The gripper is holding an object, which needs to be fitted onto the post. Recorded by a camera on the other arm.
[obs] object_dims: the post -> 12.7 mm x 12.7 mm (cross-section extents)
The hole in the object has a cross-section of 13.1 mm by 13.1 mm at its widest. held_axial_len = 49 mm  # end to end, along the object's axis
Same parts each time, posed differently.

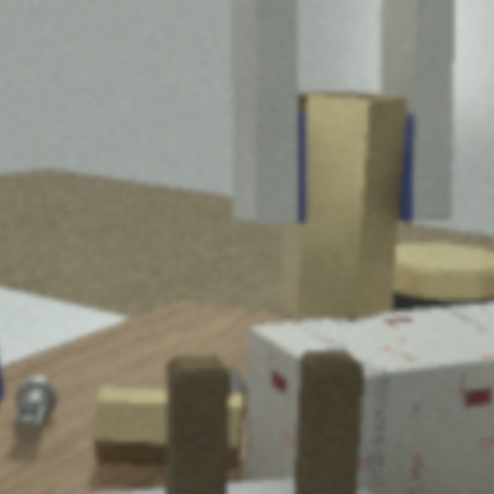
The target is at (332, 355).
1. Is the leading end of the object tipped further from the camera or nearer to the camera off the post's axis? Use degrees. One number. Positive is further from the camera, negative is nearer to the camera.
0

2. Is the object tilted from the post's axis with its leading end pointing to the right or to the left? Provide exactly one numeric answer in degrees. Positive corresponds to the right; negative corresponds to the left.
0

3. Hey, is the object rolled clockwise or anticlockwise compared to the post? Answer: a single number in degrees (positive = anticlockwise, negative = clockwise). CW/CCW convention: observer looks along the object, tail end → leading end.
0

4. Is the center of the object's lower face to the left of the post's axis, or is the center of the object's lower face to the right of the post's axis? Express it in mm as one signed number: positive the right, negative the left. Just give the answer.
0.0
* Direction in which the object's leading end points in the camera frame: [-0.05, 0.96, 0.27]

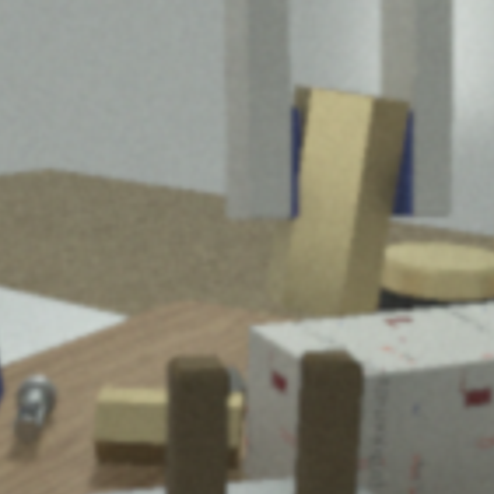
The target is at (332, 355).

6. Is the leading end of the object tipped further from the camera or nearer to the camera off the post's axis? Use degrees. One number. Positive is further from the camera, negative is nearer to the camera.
-2

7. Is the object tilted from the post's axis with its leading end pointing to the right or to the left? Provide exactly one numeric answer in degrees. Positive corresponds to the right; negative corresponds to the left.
-5

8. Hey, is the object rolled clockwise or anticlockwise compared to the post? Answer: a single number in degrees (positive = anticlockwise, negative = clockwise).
0

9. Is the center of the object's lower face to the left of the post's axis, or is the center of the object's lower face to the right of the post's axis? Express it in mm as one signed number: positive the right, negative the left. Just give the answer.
-3.7
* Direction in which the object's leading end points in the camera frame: [-0.14, 0.96, 0.23]

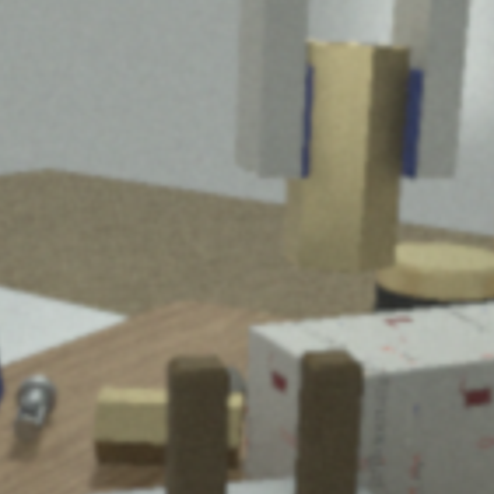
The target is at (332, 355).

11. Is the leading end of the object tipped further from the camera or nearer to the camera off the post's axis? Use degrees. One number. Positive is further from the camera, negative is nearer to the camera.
0

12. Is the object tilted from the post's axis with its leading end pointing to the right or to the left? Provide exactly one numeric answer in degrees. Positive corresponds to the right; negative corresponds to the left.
0

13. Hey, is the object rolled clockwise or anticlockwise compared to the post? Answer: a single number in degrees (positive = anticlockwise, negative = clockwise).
0

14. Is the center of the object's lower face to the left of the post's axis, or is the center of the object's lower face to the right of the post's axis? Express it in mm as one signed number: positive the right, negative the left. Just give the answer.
0.0
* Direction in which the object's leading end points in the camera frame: [-0.05, 0.96, 0.27]

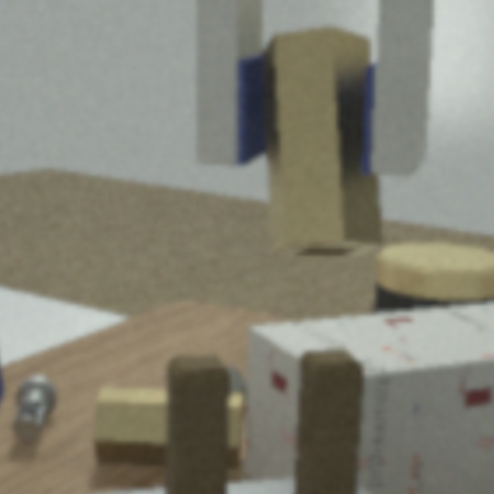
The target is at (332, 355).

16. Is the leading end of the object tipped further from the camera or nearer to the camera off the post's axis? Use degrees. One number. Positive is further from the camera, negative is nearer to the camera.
-20

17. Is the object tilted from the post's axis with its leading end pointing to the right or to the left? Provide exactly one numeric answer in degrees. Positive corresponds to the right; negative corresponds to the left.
+7

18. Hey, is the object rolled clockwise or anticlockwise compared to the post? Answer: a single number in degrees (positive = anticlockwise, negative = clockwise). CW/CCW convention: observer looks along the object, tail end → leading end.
-2

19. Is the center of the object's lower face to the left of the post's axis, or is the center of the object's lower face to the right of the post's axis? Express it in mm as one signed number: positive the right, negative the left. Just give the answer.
-2.8
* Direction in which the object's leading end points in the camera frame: [0.06, 0.99, -0.08]

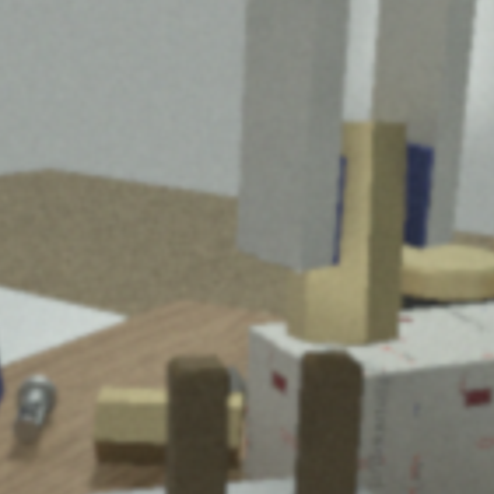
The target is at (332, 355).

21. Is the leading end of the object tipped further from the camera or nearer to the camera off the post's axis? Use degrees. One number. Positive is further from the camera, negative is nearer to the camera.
-8

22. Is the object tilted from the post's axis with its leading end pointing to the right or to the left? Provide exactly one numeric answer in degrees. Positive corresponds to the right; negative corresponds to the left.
+2

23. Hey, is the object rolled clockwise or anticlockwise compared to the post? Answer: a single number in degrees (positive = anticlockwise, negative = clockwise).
+3

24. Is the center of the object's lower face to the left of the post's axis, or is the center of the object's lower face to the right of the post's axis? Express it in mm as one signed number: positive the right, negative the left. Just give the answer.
+1.8
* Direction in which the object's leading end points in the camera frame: [-0.02, 0.99, 0.13]

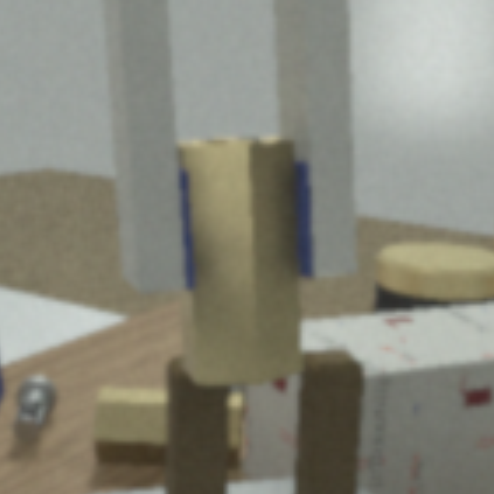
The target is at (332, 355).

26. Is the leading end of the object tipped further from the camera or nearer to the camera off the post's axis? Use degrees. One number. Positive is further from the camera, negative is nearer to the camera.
-4

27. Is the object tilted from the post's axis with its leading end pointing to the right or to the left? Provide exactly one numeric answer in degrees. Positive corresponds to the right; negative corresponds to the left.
+5

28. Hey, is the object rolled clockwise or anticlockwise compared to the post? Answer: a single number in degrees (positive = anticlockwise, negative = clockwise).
+1

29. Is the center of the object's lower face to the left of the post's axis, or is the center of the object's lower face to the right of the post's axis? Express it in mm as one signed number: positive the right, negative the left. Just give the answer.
-20.3
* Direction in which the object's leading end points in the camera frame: [0.04, 0.98, 0.20]

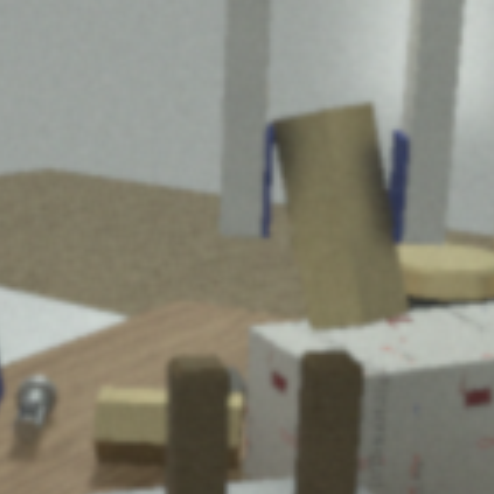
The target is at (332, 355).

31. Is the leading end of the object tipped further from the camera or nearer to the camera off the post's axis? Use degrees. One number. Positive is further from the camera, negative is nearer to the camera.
-6

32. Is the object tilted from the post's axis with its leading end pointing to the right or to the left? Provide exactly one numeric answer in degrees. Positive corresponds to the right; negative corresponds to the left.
+14

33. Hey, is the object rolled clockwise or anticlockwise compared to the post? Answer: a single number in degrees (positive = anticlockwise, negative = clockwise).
-13

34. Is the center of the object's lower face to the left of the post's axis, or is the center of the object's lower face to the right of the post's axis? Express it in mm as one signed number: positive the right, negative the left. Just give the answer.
+5.4
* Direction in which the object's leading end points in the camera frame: [0.18, 0.97, 0.14]
